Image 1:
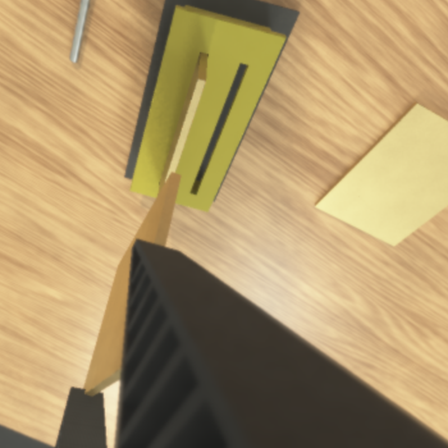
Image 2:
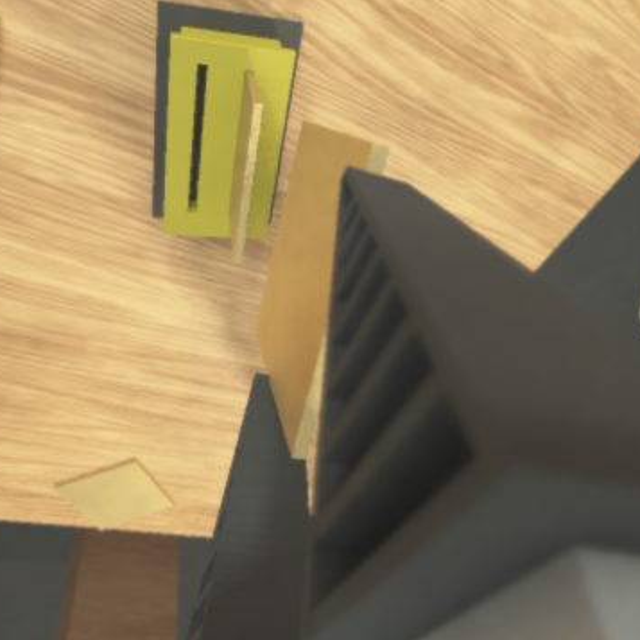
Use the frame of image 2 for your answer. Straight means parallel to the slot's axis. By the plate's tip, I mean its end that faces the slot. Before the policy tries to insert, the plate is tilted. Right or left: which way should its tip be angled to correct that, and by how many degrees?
Right, 4 degrees

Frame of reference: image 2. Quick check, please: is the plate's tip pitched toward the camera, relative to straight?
No

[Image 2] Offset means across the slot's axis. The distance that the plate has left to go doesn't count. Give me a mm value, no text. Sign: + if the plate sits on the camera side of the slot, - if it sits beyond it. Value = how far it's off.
5

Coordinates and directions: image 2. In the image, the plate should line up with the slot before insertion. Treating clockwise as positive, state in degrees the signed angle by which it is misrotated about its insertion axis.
+7°

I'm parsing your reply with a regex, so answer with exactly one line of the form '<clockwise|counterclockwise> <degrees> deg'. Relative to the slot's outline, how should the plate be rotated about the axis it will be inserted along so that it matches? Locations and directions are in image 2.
counterclockwise 7 deg

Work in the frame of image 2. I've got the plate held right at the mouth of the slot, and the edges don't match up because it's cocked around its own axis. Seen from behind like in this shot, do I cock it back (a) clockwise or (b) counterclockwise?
b

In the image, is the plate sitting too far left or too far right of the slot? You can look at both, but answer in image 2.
Right

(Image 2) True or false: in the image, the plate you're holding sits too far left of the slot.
False

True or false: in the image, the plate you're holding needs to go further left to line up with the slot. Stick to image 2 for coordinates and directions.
True
